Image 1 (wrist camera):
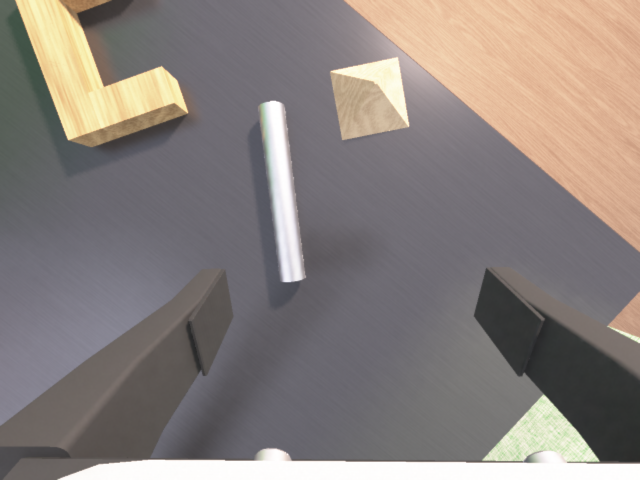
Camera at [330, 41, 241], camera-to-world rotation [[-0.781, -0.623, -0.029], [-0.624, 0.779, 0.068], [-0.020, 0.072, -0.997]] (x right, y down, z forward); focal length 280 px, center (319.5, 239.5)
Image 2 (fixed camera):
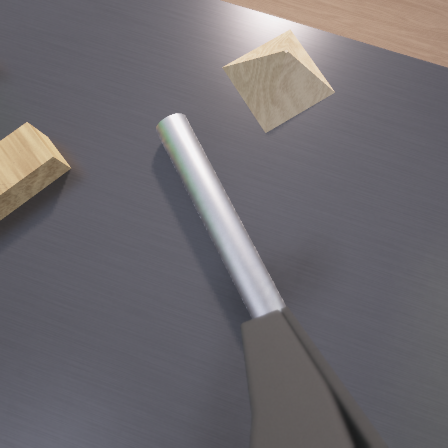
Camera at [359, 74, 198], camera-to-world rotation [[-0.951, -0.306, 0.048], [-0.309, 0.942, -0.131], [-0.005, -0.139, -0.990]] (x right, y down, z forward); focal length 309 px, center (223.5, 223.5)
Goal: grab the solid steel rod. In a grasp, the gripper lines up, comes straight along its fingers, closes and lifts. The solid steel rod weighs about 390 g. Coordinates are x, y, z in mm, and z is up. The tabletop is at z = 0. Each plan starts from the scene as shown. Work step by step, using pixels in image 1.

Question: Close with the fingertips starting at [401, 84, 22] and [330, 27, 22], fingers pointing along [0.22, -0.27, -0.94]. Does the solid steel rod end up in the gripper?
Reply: Open fingertips: [220, 206] and [336, 205]
Their height above the table: 22 mm
Way in: clear.
The fingers overlap it by 3 mm from their tips.
They meet a corner or a slope.
That's too steep for friction to hold.
Answer: No.

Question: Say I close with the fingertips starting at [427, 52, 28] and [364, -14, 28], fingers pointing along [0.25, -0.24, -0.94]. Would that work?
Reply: Open fingertips: [215, 150] and [336, 133]
Their height above the table: 28 mm
Way in: clear.
Between the pads: nothing. They close 3 mm short of it.
Answer: No
